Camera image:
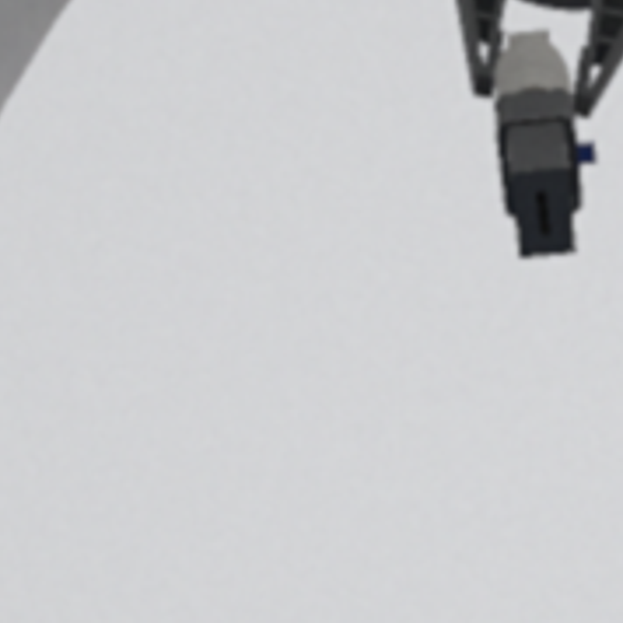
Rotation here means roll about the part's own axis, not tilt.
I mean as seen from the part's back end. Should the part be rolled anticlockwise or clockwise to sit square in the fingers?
anticlockwise
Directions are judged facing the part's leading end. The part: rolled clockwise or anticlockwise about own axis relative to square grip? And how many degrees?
anticlockwise, 16°
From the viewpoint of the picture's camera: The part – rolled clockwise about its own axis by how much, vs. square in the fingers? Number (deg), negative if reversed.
-16
